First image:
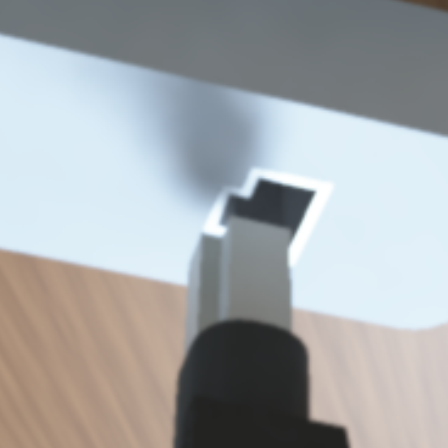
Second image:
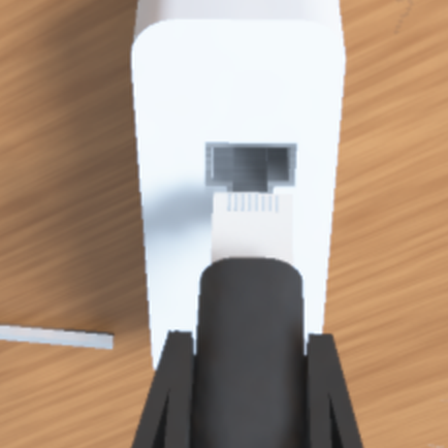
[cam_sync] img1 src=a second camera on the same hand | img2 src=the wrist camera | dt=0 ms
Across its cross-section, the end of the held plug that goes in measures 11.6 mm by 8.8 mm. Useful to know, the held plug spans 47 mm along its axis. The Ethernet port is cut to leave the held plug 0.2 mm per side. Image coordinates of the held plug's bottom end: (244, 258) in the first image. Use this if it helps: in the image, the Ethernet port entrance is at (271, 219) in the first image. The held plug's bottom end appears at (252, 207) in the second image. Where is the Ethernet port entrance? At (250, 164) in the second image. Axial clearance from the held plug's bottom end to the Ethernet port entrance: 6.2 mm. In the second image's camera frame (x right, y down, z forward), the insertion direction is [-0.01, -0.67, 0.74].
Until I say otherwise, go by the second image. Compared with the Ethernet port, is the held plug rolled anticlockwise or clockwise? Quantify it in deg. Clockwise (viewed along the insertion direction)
0.0°
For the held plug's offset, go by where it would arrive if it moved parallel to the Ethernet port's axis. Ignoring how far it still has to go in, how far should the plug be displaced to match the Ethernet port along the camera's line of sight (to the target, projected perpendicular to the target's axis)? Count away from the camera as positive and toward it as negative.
-3.1 mm
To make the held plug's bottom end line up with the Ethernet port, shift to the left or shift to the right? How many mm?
Left, 0.2 mm
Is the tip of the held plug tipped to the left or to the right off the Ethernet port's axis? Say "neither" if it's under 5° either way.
neither
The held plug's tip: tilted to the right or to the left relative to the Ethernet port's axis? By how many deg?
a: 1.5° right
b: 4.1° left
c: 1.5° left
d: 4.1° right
a
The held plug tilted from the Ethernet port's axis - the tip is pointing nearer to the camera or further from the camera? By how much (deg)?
Nearer, 1.8°
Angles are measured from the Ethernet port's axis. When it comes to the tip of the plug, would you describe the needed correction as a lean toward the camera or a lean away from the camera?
Away
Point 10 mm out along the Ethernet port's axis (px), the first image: (274, 288)
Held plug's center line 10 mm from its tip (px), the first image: (243, 328)
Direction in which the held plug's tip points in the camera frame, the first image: [0.02, -0.69, 0.72]
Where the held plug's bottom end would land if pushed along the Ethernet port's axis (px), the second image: (252, 179)
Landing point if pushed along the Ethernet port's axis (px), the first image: (243, 216)
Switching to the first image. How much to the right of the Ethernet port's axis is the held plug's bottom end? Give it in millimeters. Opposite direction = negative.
-3.1
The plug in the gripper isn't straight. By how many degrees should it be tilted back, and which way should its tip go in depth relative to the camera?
2.0°, tip toward the camera
